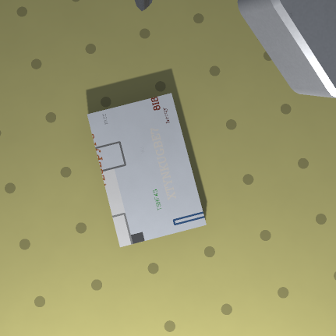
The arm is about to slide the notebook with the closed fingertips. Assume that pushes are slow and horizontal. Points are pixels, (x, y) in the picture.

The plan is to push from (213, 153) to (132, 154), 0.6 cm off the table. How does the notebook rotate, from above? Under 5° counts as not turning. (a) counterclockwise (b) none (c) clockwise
a
